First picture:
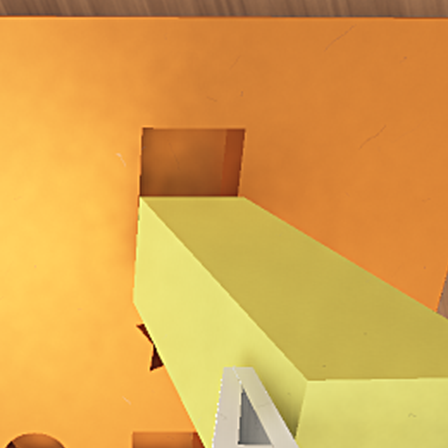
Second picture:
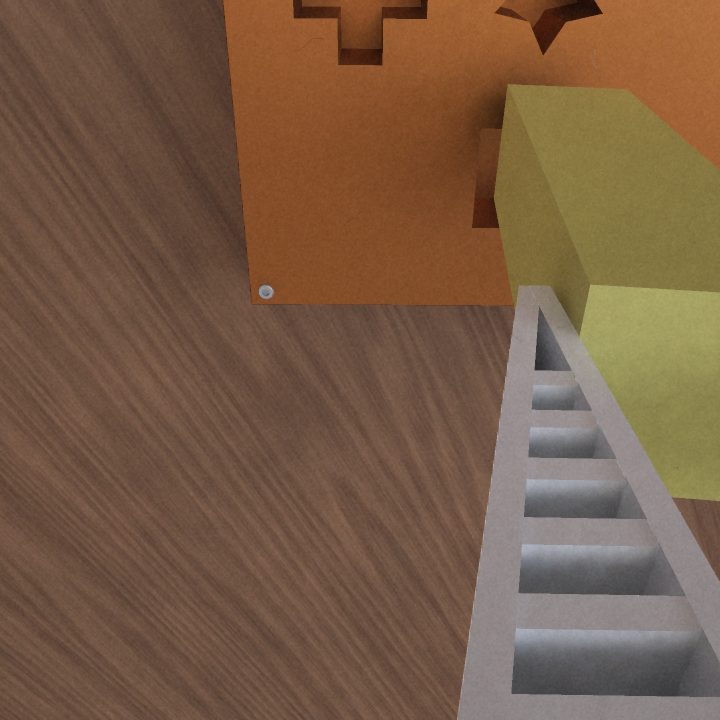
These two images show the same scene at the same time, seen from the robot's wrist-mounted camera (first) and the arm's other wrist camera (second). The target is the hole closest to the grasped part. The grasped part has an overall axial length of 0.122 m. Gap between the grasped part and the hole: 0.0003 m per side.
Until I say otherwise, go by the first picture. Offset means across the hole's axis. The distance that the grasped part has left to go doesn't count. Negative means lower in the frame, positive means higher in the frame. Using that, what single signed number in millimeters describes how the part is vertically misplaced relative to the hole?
-16 mm

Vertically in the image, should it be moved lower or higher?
Higher

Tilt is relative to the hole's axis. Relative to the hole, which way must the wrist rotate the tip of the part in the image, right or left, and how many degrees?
Right, 5 degrees

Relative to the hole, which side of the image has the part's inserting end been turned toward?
Left

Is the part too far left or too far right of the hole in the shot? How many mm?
Left, 2 mm

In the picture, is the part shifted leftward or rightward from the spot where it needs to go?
It's shifted leftward.

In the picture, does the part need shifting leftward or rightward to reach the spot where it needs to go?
It needs shifting rightward.
